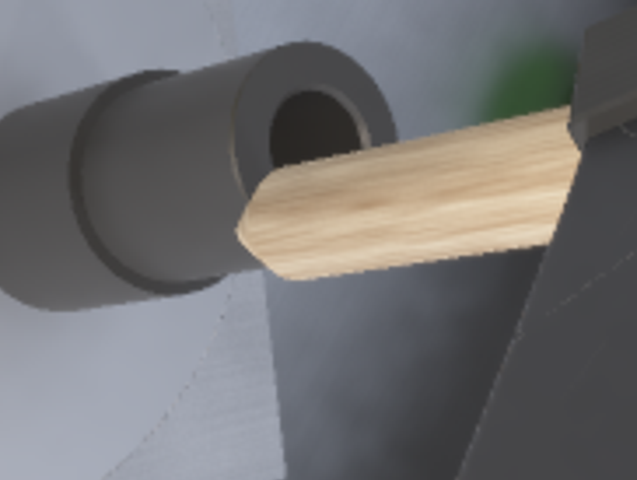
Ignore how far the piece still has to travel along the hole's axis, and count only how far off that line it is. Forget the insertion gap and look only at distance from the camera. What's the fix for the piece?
Move it away from the camera.
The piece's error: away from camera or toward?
Toward the camera.
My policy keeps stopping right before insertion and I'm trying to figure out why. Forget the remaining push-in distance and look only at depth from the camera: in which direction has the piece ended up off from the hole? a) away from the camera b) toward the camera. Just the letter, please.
b
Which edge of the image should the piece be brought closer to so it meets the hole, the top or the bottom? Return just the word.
top
